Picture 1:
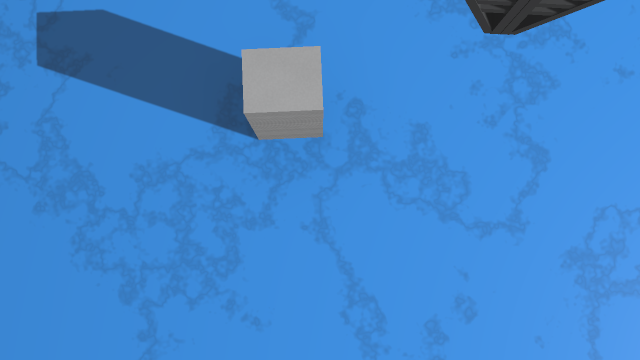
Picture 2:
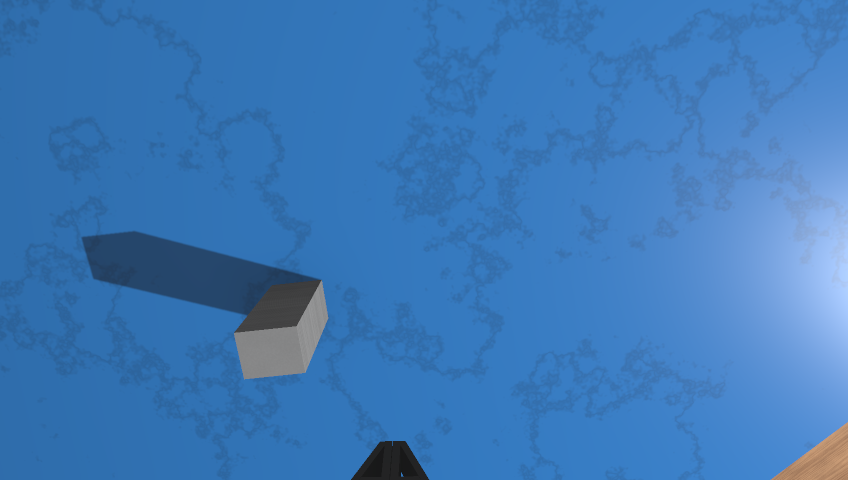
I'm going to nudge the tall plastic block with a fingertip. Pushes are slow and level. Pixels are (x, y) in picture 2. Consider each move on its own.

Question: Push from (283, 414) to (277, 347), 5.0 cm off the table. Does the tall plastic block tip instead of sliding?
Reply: Yes

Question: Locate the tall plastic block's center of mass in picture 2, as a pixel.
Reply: (286, 324)

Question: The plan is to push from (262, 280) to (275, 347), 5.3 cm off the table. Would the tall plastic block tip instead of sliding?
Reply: Yes.
